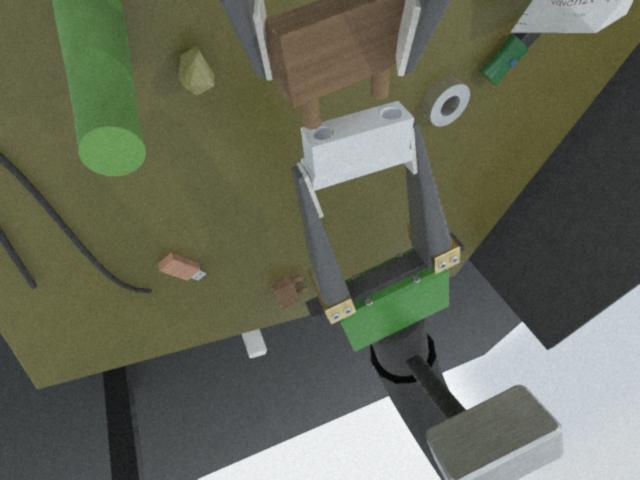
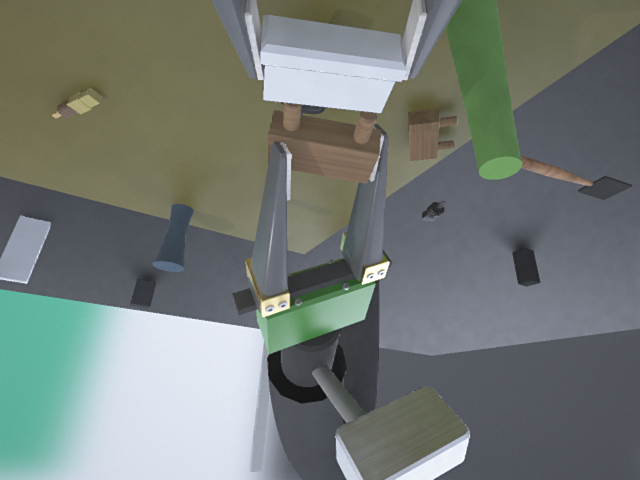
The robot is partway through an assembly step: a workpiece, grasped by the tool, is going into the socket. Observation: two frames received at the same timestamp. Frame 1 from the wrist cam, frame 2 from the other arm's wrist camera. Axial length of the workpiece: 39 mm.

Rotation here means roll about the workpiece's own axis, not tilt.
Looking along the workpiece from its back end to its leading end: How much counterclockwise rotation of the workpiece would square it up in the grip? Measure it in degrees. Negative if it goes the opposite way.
-28
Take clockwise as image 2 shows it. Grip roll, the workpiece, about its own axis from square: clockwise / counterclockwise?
clockwise
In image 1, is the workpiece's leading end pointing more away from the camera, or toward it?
away
